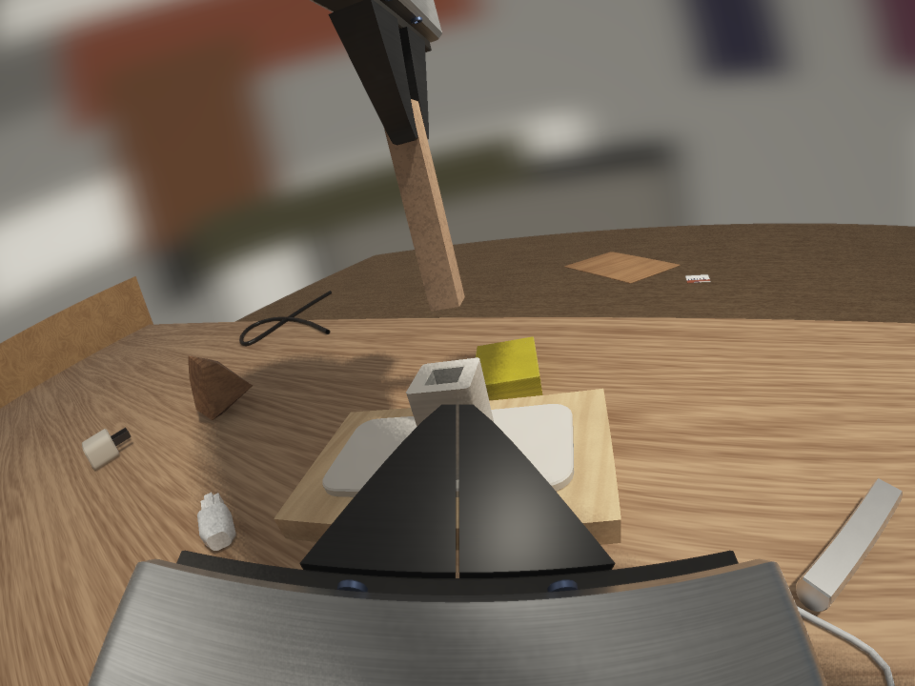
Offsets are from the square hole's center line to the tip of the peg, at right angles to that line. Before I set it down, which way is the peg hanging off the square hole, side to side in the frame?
Right
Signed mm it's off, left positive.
-8.5 mm
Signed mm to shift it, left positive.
8.5 mm
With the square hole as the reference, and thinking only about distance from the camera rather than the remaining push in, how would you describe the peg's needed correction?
Closer to the camera
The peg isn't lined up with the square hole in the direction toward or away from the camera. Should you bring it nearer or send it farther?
Nearer
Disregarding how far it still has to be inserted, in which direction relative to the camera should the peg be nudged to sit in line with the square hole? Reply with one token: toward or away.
toward
